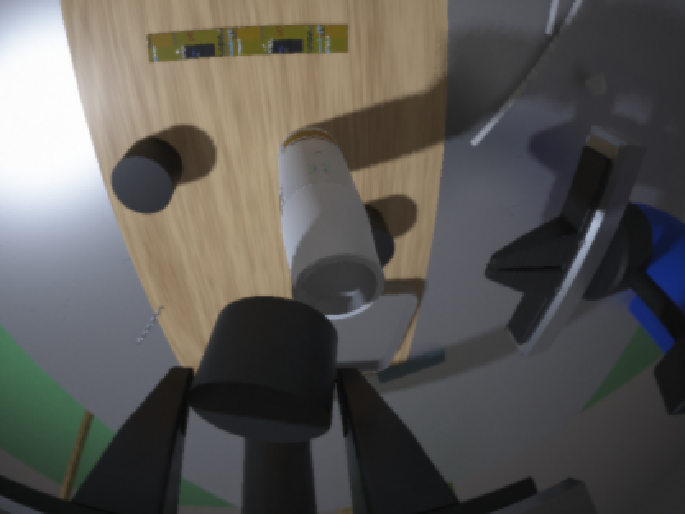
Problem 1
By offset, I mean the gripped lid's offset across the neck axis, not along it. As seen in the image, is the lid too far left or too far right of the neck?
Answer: Too far left

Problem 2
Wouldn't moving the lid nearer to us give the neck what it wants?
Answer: No

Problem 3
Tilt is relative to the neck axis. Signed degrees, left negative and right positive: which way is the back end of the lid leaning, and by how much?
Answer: -11°

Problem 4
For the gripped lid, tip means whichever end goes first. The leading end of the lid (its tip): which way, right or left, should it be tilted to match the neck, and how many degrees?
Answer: Left, 11°
